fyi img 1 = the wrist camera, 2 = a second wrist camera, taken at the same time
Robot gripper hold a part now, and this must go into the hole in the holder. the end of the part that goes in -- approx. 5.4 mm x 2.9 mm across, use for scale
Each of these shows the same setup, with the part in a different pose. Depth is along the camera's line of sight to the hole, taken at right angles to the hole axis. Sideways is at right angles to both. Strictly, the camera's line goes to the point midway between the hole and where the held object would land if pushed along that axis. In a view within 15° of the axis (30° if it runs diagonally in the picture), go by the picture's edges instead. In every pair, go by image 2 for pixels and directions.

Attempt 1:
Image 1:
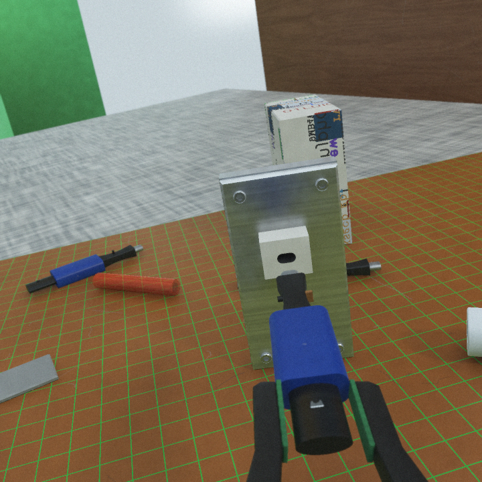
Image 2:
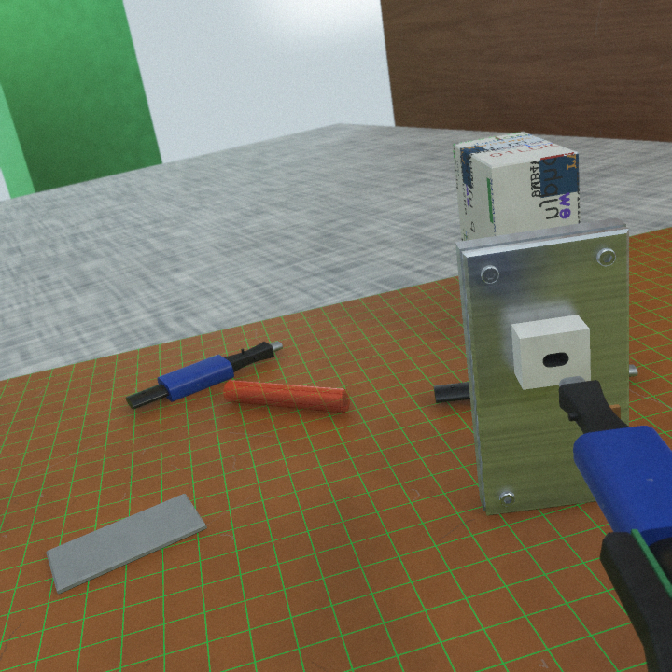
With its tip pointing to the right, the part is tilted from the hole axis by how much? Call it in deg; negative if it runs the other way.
0

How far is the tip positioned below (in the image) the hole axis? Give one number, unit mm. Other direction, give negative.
0

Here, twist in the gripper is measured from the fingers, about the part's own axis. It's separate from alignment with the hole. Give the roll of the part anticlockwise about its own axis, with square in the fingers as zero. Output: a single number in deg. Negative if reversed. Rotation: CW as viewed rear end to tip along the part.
9

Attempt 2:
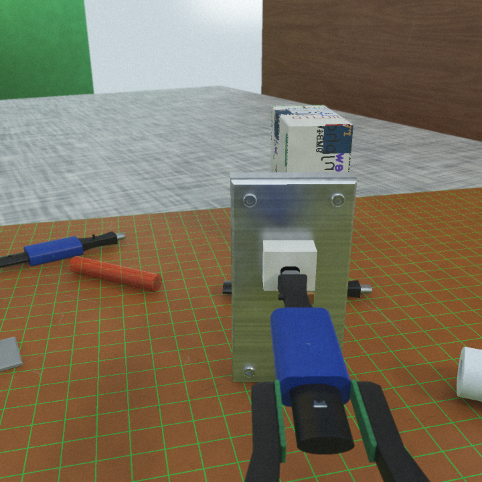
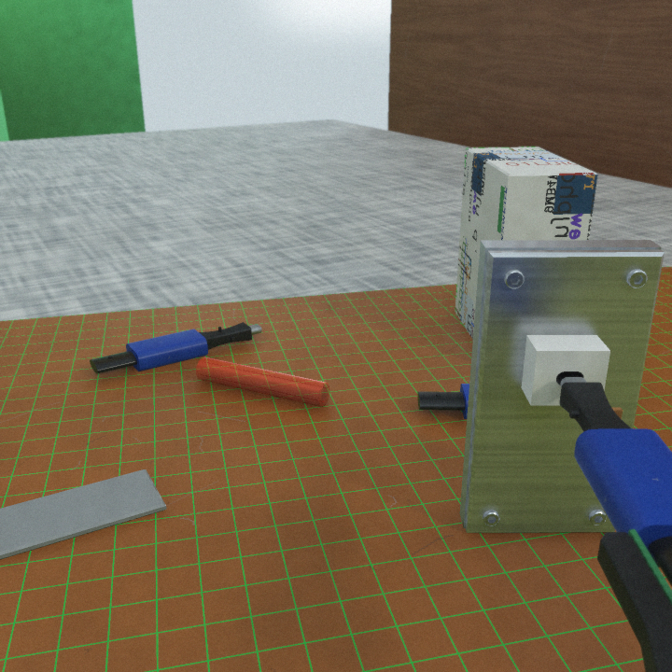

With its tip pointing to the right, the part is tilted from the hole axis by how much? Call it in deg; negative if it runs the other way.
0

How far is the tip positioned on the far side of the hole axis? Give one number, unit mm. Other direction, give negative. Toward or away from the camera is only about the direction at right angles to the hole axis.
0

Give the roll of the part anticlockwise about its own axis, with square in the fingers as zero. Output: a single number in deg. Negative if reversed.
0

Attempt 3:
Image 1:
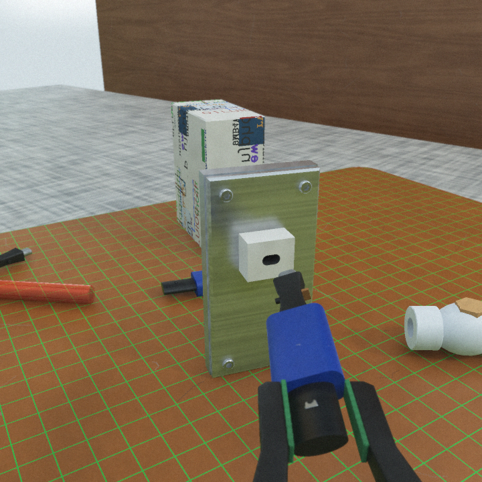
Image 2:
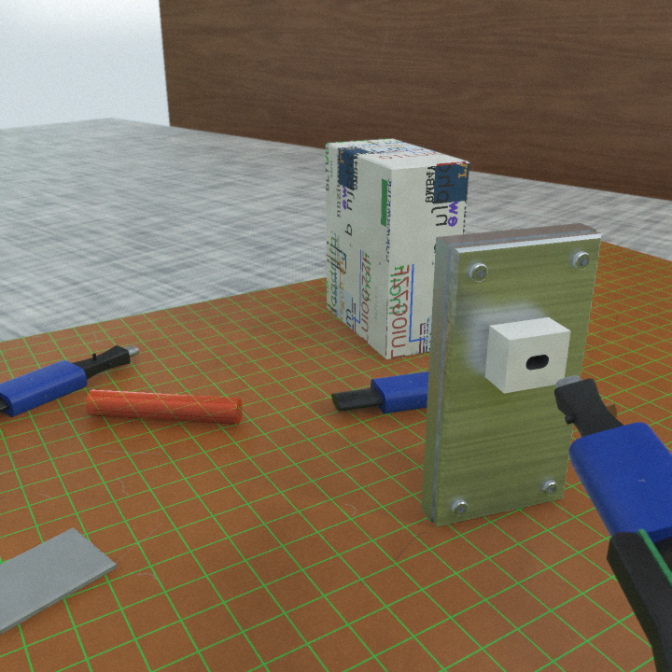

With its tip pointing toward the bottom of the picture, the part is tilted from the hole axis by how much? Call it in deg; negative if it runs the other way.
-11

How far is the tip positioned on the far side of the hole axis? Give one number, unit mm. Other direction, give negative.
1

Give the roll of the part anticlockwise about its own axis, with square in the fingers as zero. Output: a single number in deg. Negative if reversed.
18

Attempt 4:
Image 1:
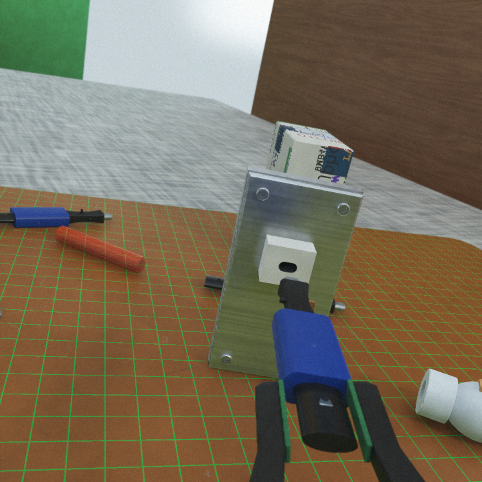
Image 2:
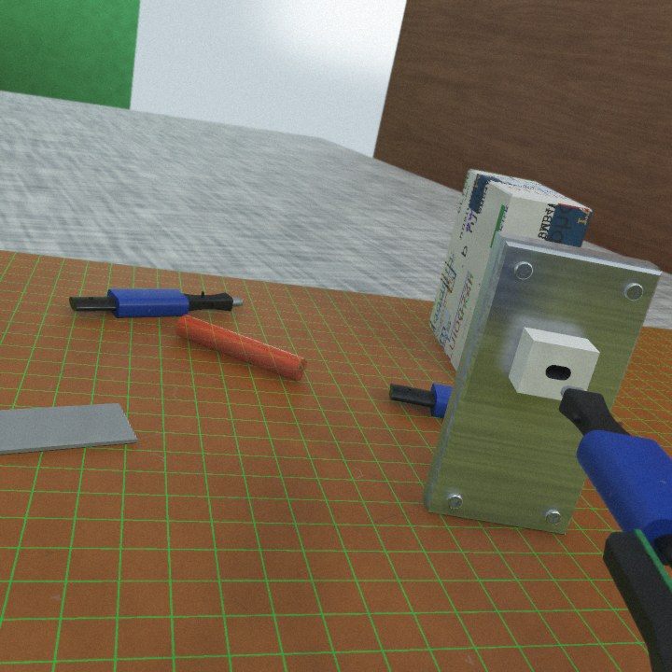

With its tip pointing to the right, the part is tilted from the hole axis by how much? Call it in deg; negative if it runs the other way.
0

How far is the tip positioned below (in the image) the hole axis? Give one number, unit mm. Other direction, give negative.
0

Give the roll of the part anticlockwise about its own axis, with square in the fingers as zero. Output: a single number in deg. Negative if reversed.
-11
